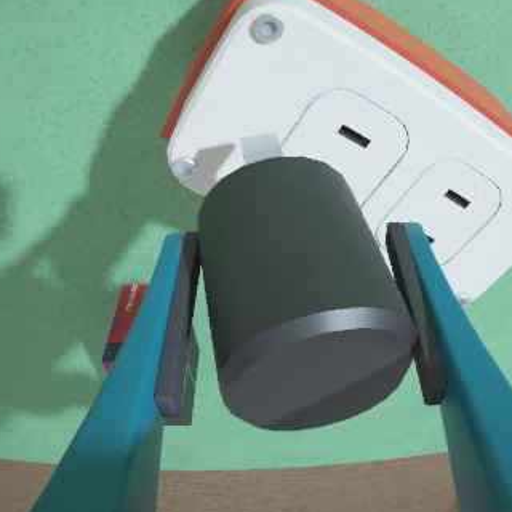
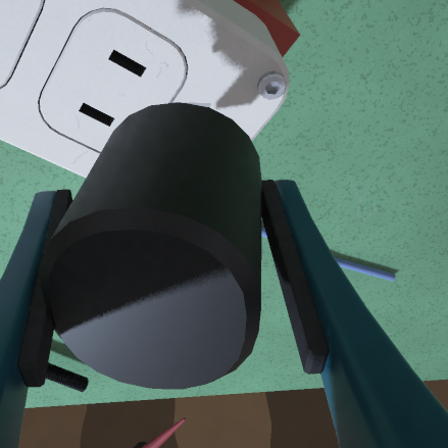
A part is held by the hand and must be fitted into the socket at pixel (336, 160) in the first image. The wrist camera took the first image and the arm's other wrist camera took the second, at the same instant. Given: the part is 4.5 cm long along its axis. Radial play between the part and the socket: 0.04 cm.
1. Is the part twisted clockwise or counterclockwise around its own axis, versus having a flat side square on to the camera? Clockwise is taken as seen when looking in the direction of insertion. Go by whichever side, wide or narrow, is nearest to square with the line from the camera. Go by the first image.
Clockwise
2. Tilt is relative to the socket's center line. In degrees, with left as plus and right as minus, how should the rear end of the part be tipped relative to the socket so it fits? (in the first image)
+10.4°
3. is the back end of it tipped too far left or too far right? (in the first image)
right
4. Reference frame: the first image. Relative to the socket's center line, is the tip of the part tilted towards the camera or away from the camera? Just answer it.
Towards
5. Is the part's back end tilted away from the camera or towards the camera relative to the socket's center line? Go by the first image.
Away
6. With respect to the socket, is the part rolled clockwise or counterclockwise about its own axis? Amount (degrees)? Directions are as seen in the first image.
33.9° counterclockwise
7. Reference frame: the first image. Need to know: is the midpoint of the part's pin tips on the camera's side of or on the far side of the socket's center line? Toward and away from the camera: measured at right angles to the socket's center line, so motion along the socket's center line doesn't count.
Camera's side
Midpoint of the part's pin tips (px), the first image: (259, 166)
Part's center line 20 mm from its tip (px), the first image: (281, 243)
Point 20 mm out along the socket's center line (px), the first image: (348, 217)
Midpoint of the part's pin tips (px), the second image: (192, 138)
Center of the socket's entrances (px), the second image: (111, 90)
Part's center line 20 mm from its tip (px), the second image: (177, 195)
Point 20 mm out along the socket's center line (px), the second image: (104, 146)
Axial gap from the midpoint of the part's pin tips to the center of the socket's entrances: 10.3 mm
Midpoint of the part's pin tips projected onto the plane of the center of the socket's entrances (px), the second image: (189, 110)
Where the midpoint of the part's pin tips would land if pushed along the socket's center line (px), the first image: (261, 140)
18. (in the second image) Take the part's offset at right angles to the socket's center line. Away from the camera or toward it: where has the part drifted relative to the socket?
Away from it
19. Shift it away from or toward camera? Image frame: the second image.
Toward
